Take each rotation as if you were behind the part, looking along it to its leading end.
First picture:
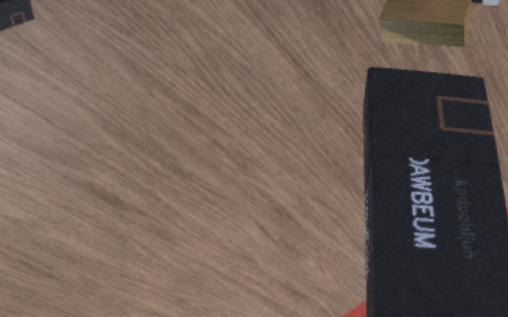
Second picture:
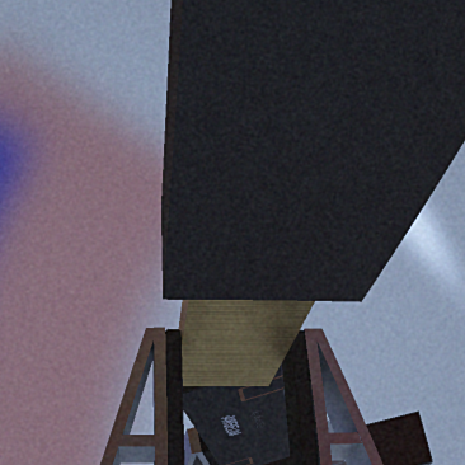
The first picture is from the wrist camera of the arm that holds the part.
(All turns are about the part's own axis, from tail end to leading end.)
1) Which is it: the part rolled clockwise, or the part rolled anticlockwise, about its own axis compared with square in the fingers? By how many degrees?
Clockwise, 4°

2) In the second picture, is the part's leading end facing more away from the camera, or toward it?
Toward
